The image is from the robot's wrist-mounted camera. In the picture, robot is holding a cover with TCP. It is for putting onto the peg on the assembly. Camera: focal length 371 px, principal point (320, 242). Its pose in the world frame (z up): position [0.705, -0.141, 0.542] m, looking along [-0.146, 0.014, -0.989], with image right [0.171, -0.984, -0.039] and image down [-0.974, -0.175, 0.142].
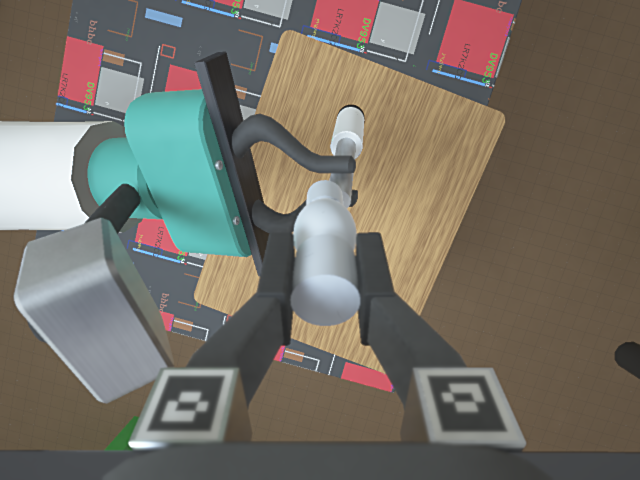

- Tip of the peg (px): (337, 201)
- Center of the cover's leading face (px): (324, 196)
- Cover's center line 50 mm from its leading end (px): (325, 259)
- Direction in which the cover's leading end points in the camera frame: [0.01, -0.56, 0.83]
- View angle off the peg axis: 31°
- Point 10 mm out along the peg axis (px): (336, 212)
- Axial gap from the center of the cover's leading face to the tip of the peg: 1.9 mm
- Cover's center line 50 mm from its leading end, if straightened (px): (310, 264)
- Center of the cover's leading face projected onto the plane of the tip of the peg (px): (325, 194)
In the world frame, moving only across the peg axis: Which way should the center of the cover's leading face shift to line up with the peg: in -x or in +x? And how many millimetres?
-x, 2.2 mm
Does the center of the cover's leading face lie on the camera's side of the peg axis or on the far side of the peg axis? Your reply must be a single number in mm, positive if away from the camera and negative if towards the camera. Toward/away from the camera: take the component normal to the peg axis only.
-2.5
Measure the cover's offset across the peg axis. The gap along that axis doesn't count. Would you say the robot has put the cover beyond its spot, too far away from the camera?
No
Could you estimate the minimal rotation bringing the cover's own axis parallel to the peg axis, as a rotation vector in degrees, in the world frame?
[-5, -4, -3]
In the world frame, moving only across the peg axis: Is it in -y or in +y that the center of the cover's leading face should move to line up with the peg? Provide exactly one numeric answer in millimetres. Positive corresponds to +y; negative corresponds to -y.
-6.5
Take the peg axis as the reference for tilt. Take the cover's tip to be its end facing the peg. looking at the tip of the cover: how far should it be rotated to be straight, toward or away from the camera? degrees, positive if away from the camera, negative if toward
-4°
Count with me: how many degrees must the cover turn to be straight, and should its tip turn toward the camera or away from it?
4 degrees, toward the camera.
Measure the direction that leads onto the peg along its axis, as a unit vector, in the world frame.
[0.49, 0.00, -0.87]
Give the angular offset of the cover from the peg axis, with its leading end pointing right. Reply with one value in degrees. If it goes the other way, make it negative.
-6
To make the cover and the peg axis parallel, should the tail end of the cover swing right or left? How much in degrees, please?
Left, 6°
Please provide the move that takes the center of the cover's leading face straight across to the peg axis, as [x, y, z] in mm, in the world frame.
[-2.2, -6.5, -1.2]
